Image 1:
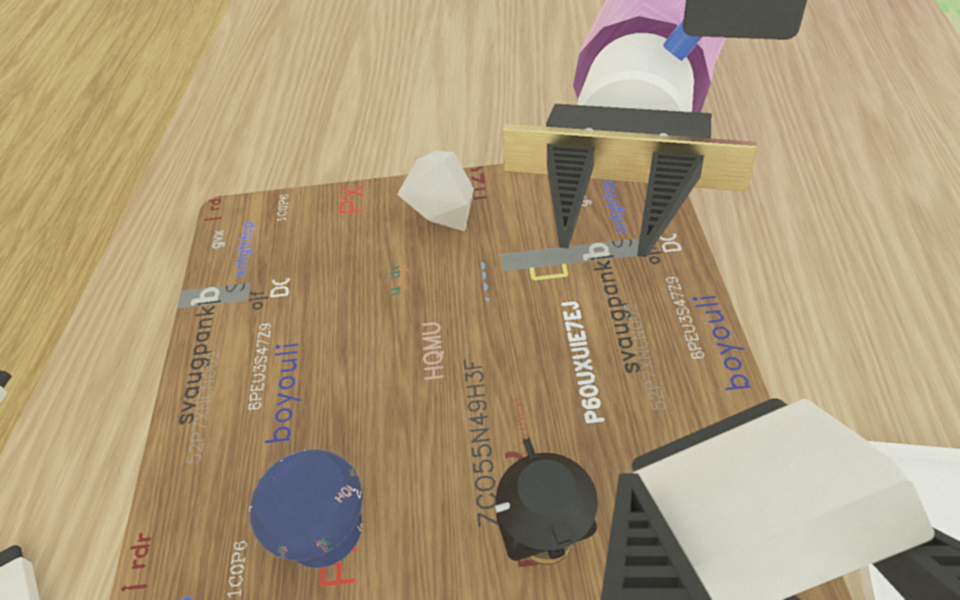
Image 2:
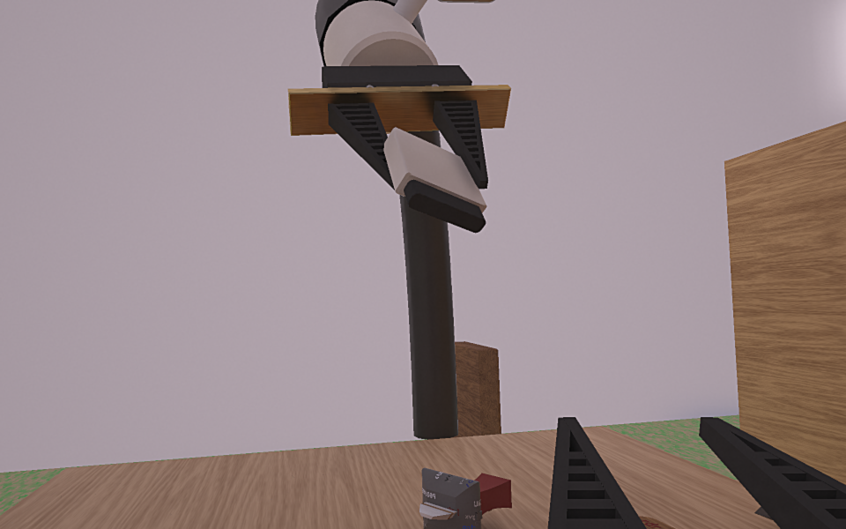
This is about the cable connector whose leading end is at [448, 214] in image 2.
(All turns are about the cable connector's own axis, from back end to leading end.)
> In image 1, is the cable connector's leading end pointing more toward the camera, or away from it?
away
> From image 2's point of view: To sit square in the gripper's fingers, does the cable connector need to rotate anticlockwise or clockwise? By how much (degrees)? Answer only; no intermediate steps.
anticlockwise, 26°
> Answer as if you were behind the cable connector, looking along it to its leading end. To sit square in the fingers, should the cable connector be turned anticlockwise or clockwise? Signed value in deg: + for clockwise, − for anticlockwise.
26
